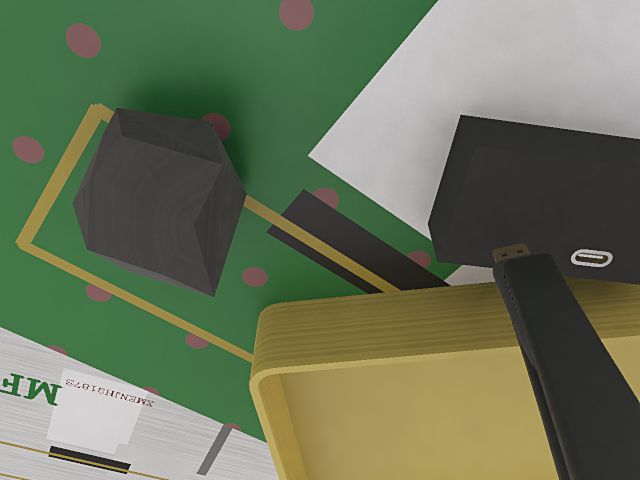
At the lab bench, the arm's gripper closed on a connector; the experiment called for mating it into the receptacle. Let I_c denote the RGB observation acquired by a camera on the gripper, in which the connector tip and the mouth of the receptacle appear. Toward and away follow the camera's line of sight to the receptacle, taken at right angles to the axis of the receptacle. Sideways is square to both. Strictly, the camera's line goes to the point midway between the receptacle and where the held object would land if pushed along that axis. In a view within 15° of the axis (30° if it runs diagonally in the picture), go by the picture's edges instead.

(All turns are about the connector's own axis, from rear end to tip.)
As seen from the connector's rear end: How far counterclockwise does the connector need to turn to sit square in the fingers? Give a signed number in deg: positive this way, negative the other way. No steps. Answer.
0.0

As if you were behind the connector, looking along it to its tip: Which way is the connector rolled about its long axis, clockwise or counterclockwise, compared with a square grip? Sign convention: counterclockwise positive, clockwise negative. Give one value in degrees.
0.0
